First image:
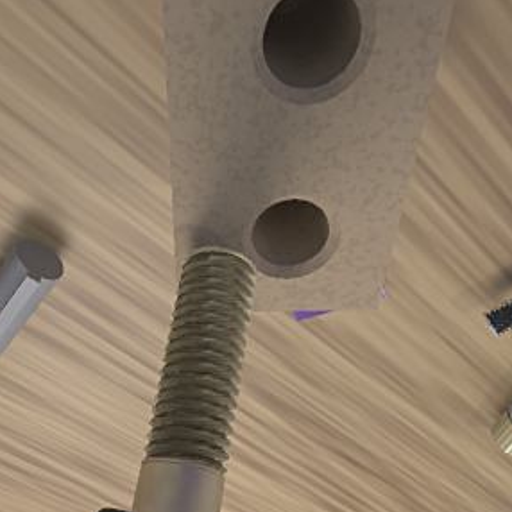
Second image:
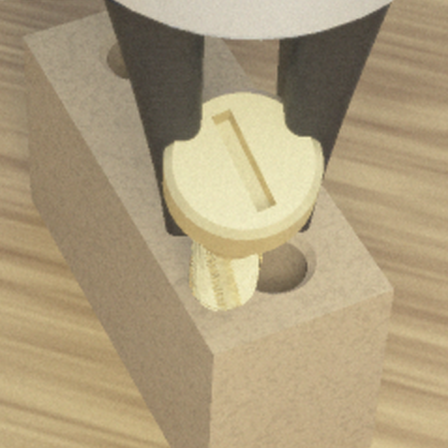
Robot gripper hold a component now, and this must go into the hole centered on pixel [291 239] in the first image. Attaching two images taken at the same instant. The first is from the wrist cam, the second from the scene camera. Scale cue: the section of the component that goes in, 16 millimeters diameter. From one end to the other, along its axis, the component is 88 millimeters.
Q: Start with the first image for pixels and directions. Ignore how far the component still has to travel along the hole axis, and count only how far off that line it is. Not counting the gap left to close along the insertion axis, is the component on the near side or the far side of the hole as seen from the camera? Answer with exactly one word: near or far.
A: far
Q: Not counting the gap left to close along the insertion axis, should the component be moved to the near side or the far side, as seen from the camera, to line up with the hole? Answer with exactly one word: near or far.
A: near
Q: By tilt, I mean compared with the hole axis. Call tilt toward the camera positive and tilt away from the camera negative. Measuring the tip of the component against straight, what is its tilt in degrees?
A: +21°
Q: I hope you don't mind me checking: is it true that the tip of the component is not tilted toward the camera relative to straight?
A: No
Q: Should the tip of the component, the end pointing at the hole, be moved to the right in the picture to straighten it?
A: No
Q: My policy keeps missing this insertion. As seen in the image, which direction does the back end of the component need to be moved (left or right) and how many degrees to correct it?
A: Right, 13 degrees
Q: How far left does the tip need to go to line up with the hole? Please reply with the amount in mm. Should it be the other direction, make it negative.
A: -15.2
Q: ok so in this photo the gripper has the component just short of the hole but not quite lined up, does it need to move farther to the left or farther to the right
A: farther to the right
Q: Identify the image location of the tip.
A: (220, 266)
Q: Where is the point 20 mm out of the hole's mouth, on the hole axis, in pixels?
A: (302, 297)
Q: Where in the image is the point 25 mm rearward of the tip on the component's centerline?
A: (200, 374)
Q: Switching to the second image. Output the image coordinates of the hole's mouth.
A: (272, 260)
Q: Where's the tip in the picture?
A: (222, 278)
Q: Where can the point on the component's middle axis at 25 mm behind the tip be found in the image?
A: (227, 249)
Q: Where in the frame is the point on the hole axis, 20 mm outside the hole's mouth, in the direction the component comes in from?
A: (277, 203)
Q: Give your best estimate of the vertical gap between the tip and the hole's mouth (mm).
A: 4.5
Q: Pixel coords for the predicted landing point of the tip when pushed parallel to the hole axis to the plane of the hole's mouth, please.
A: (221, 291)
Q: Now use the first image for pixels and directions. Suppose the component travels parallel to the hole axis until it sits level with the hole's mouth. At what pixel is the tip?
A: (219, 254)
